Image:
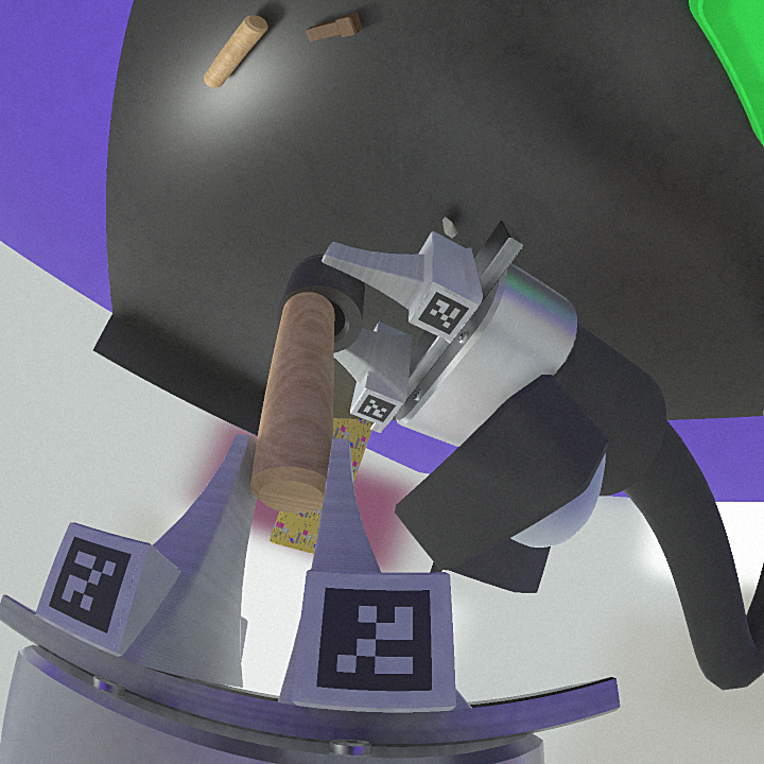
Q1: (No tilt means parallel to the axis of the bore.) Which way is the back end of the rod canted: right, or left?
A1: It's canted right.
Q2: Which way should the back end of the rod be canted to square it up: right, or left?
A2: It should be canted left.
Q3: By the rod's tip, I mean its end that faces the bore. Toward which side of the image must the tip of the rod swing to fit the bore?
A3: Right
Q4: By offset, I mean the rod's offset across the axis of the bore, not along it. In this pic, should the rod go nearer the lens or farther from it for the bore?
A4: Farther
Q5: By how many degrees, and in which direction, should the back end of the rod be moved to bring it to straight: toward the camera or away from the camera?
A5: 5.0°, away from the camera
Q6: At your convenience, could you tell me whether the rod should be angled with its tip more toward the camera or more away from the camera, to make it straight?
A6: Toward
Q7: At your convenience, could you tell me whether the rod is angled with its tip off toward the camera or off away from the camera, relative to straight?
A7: Away
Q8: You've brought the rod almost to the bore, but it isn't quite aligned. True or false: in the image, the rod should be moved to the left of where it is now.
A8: False
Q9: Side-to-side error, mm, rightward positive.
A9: -4.3 mm
